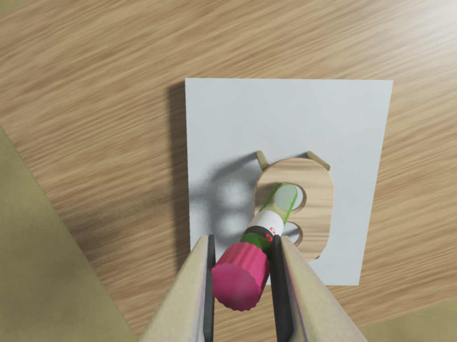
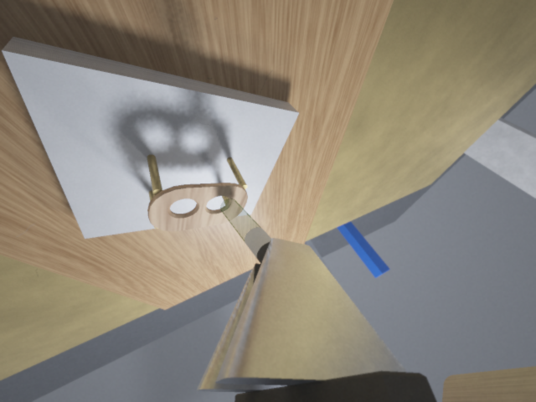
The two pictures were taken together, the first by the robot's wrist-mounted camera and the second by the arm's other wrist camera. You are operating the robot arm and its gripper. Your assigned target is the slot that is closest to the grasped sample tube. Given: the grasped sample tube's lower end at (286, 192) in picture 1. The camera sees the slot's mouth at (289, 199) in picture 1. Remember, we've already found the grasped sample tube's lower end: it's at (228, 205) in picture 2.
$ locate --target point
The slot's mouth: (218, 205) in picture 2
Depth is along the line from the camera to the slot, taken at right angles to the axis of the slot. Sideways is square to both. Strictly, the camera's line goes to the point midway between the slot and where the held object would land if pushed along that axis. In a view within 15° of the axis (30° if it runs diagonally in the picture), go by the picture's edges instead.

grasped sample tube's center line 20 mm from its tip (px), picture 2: (240, 220)
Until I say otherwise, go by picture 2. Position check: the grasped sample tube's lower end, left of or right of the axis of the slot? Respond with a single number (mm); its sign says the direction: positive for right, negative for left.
6.0
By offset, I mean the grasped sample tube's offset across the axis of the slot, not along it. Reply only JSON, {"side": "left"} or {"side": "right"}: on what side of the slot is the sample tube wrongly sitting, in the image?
{"side": "right"}
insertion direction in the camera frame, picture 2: [-0.43, -0.73, 0.53]
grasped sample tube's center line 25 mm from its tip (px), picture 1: (275, 211)
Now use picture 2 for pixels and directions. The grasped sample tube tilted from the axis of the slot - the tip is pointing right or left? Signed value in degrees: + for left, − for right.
9
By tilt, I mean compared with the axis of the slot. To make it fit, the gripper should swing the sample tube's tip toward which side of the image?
Right
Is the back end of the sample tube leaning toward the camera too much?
Yes
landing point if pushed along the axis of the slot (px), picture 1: (284, 190)
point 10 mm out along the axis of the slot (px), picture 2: (223, 216)
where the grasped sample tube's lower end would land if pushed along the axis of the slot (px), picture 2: (226, 201)
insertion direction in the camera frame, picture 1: [0.00, -0.28, 0.96]
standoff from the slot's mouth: 3.5 mm
